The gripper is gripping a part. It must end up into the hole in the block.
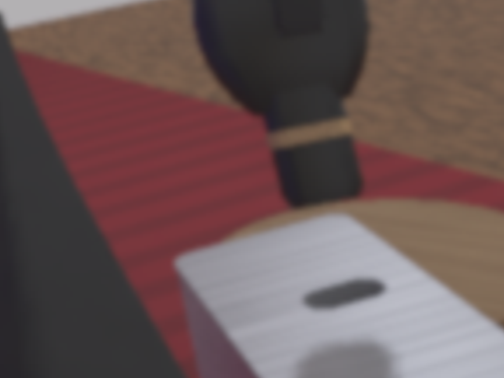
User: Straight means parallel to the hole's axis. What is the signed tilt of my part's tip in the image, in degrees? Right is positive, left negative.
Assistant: 2°
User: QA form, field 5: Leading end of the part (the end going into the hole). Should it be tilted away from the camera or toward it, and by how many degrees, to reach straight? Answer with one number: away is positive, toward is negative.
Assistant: 18°
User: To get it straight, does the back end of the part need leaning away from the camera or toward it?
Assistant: Toward the camera
